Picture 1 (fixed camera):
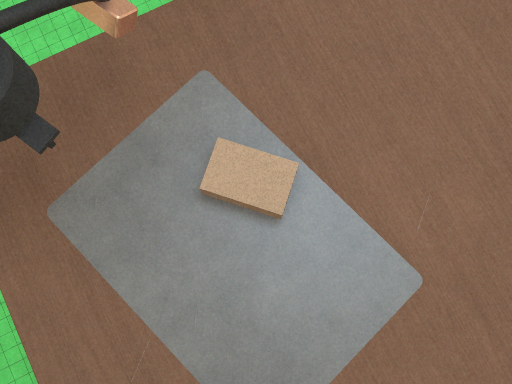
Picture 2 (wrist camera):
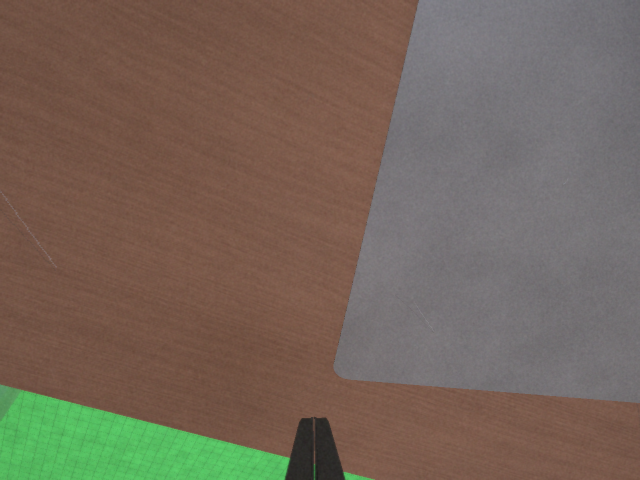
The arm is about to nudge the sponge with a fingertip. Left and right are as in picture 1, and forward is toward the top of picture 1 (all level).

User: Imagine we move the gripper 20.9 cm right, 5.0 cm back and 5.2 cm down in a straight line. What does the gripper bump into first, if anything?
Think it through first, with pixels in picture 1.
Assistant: Path of the gripper's tip: (51, 144) to (259, 203)
Height above the table: 7.0 cm to 1.8 cm
After 18.8 cm, a finger hits the sponge at (228, 197).
Answer: The sponge
